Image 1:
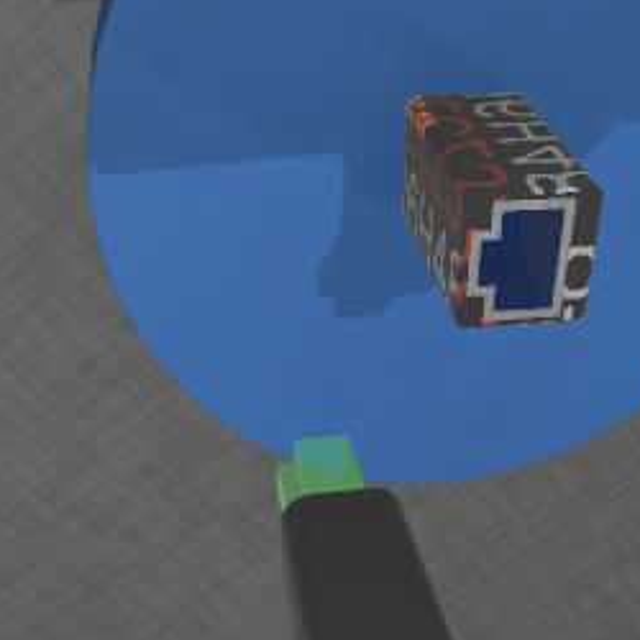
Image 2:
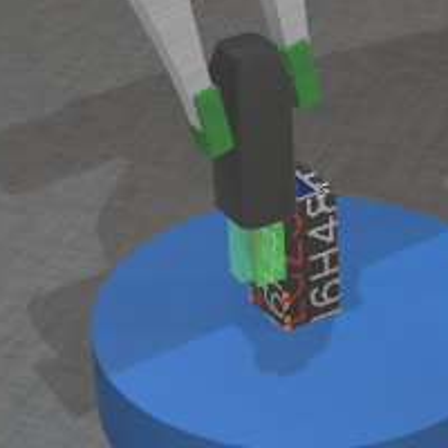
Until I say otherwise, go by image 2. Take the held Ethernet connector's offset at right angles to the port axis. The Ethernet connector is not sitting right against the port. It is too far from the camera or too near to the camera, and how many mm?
Too near to the camera, by 35.7 mm.
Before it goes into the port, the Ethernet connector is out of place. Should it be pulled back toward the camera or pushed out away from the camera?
Pushed out
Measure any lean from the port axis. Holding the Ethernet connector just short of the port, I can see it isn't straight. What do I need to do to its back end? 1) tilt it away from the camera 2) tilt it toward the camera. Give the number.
2
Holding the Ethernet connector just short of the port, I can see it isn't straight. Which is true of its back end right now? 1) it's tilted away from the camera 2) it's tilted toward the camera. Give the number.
1
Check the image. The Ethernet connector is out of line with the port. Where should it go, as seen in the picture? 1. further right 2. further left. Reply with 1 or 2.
1
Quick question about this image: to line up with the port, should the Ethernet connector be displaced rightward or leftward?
It should be displaced rightward.
